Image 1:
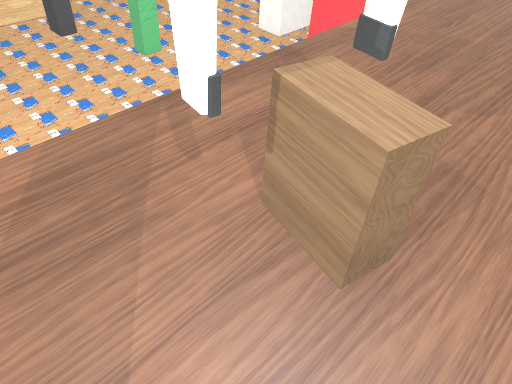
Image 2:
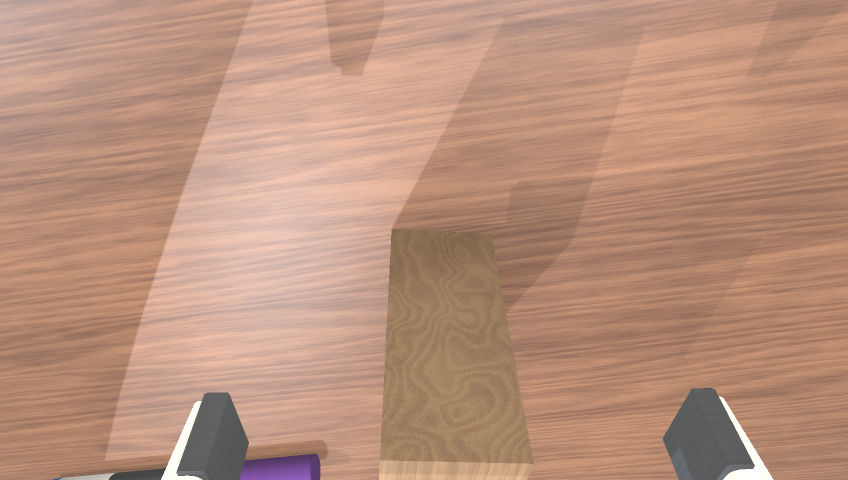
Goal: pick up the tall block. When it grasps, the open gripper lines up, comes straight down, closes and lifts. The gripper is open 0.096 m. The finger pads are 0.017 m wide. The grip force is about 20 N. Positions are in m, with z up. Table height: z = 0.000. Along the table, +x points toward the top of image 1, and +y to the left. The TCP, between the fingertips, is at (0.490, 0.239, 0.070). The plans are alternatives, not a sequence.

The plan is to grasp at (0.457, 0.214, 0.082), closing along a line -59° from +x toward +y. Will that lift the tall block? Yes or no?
No

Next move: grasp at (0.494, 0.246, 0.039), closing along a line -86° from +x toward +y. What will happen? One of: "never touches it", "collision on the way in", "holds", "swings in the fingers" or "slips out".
slips out

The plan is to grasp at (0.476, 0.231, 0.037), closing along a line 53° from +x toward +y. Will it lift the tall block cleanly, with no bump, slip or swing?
No

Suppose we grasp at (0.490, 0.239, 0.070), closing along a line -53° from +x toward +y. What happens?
It's held firmly, and lifts cleanly.

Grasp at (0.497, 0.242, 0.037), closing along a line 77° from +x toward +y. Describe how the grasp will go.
A finger catches its edge, and pushes it aside.

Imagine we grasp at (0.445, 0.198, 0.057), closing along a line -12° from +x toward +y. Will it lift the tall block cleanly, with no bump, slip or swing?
No

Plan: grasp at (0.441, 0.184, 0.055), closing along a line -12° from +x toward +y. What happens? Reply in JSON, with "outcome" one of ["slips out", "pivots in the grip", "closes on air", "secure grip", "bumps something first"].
{"outcome": "slips out"}

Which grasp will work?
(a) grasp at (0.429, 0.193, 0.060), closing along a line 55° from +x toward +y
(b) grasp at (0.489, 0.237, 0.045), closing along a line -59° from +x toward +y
(b)
